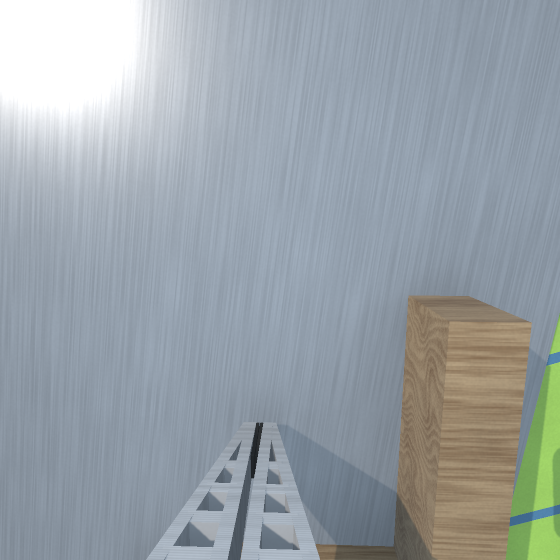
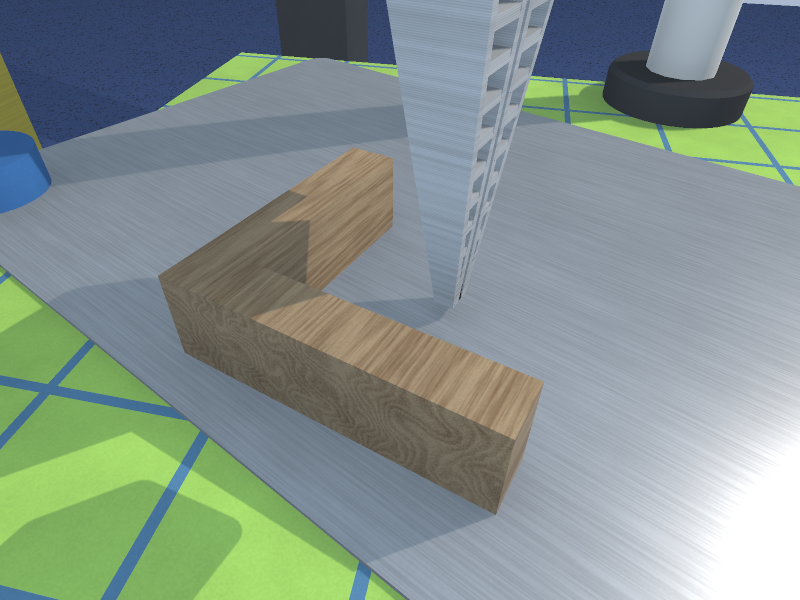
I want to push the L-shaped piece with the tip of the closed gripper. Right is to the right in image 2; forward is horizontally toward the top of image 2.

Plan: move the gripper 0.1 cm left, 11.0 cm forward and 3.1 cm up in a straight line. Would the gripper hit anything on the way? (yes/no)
no
